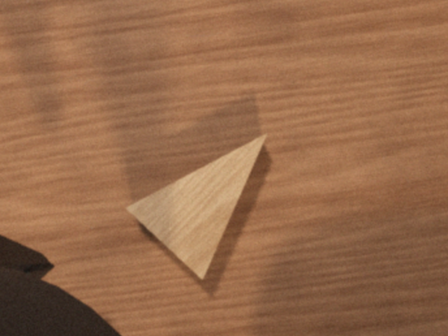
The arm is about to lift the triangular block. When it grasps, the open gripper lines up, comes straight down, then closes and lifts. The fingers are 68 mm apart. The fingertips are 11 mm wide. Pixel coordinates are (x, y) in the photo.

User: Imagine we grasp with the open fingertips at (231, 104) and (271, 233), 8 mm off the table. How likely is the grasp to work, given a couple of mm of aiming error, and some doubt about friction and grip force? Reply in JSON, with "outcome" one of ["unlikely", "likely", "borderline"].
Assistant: {"outcome": "likely"}
